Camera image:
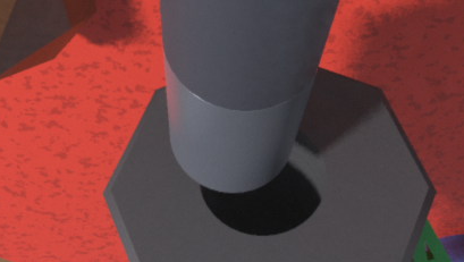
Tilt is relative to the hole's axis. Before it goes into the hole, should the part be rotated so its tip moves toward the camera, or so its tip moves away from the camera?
It should be rotated so its tip moves toward the camera.

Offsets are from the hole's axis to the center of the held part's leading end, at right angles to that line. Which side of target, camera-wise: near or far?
Far.

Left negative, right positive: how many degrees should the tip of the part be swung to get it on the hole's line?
5°

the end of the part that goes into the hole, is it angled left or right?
left

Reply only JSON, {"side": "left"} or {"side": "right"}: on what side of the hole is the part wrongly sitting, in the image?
{"side": "left"}

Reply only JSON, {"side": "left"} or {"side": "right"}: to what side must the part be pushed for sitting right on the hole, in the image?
{"side": "right"}
